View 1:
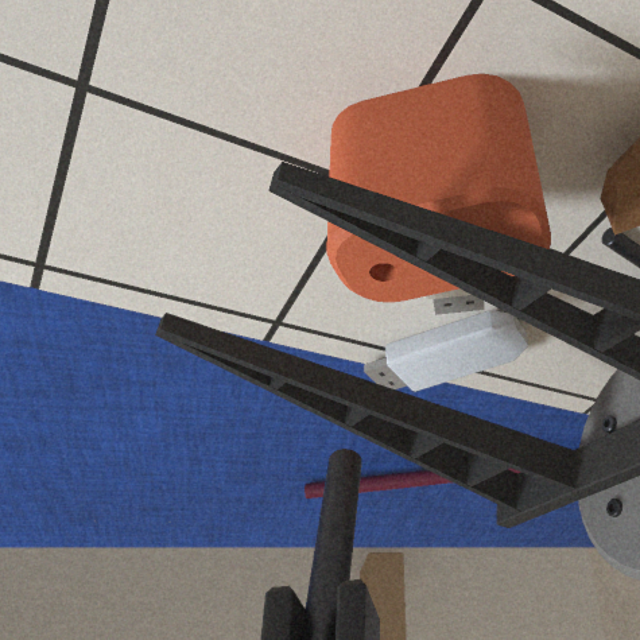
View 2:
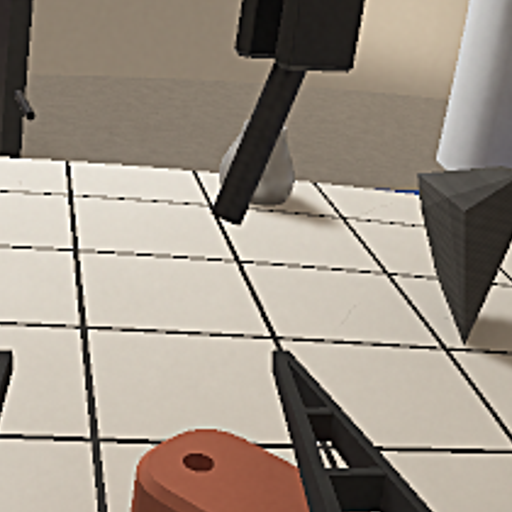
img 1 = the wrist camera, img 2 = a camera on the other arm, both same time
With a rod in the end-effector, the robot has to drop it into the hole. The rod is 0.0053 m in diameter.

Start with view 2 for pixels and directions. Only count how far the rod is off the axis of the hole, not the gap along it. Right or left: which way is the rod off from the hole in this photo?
It's off to the left.
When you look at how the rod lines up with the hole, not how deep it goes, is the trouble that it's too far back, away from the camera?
Yes
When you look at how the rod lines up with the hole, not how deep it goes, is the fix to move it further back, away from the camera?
No
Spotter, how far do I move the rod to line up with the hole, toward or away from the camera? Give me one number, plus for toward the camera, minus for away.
+6.9 mm
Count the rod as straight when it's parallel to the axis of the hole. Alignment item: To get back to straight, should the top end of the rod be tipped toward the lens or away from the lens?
The top end should be tipped 16° toward the lens.
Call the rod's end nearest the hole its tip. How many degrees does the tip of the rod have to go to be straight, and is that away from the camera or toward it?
16°, away from the camera
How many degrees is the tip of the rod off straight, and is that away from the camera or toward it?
16°, toward the camera
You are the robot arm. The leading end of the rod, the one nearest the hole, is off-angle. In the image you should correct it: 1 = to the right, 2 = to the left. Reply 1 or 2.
1
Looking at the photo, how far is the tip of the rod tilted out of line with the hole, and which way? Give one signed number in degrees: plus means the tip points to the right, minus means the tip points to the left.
-14°
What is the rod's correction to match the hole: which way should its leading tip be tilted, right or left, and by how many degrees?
Right, 14 degrees
